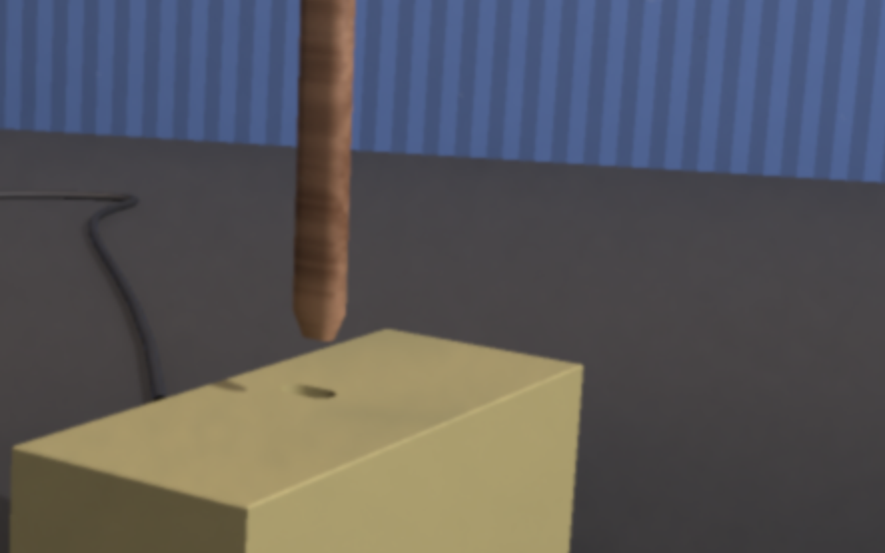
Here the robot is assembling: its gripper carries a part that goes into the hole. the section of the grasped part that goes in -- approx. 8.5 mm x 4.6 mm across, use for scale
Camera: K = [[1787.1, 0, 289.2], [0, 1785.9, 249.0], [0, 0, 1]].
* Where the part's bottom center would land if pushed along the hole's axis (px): (314, 414)
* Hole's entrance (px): (307, 391)
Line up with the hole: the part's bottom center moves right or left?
Left
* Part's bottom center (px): (318, 337)
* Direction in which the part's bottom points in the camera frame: [-0.02, 0.98, 0.21]
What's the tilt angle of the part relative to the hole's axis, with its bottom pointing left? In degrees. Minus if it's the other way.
-1
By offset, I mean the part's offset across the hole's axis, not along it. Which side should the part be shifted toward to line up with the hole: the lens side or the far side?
the far side
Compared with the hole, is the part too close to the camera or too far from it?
Too close
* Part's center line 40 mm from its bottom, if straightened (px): (331, 67)
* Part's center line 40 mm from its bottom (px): (325, 67)
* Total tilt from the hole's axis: 2°
